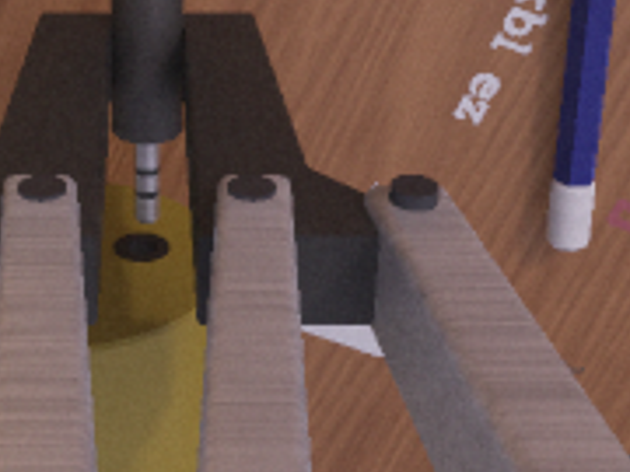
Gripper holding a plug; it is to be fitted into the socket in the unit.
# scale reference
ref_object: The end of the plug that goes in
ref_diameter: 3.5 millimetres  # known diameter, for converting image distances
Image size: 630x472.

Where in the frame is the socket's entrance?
[141, 247]
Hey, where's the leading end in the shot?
[147, 219]
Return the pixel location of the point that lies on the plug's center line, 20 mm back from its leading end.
[147, 88]
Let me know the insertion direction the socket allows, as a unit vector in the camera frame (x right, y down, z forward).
[0.00, 0.93, 0.37]
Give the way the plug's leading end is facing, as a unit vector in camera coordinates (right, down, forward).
[0.00, 0.93, 0.37]
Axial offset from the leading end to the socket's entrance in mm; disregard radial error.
4.6 mm
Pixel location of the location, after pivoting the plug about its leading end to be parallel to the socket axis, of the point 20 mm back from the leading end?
[147, 88]
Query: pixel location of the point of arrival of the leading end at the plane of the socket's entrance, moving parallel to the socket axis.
[147, 248]
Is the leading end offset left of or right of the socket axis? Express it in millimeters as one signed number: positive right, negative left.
0.8
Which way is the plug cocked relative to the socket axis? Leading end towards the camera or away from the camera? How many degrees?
0°
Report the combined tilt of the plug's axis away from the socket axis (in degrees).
0
